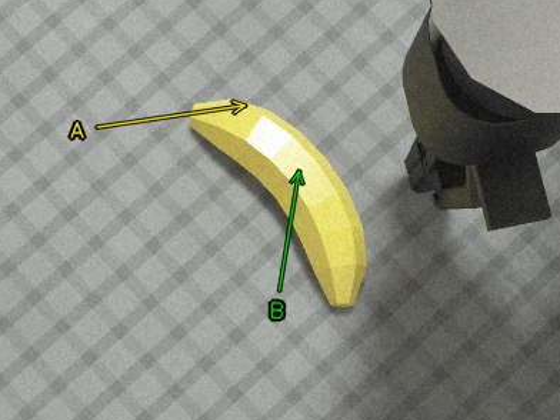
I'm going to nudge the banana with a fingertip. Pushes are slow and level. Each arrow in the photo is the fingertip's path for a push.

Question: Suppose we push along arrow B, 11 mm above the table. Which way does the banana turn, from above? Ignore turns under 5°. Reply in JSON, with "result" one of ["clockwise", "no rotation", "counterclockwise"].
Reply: {"result": "counterclockwise"}
